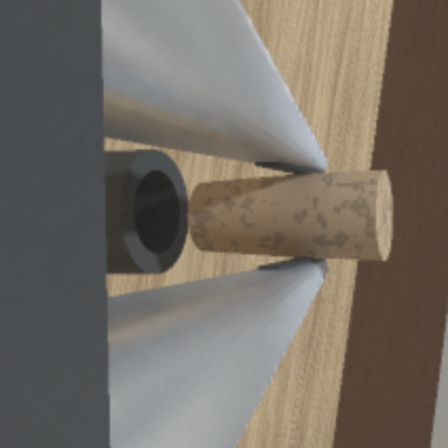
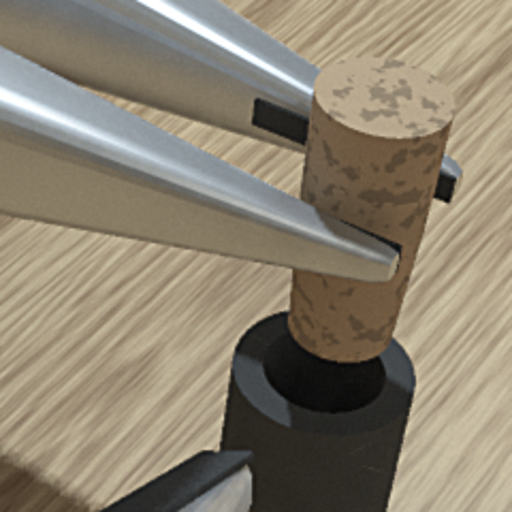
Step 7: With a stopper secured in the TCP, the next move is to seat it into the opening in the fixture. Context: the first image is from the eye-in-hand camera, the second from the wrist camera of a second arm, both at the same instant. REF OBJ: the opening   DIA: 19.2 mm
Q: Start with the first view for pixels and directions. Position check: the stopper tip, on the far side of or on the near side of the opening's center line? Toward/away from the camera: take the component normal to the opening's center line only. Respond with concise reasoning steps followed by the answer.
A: The first view: tip at (204, 216), opening at (158, 212)
The second view: tip at (340, 325), opening at (324, 369)
Let g be the gap along the axis, d the offset away from the first view's camera, and s the offset downward in the first view
s ≈ 1.1 mm
In the first view it looks 9.9 mm out along the axis: 0.86 g + 0.51 d = 9.9
In the second view it looks 1.1 mm across the axis (right is positive): 0.95 d - 0.32 s = 1.1
Solving: g = 10.6 mm, d = 1.5 mm
Answer: far side

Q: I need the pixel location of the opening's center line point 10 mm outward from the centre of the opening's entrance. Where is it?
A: (199, 211)

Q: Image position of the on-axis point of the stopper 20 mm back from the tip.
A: (289, 216)

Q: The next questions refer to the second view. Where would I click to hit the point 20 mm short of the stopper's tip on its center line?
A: (360, 220)

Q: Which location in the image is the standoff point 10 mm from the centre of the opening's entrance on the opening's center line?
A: (333, 320)

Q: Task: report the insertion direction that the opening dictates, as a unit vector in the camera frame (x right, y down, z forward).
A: [-0.16, 0.79, 0.59]

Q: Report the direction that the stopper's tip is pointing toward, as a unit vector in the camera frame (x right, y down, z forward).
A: [-0.16, 0.79, 0.59]

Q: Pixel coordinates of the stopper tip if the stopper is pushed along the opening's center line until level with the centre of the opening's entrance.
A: (330, 377)

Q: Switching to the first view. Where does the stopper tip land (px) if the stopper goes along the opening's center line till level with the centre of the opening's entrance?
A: (162, 217)

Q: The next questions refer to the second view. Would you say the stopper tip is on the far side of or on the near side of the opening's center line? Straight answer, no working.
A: near side

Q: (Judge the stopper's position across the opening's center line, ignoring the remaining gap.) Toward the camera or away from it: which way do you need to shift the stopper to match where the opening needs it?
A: Away
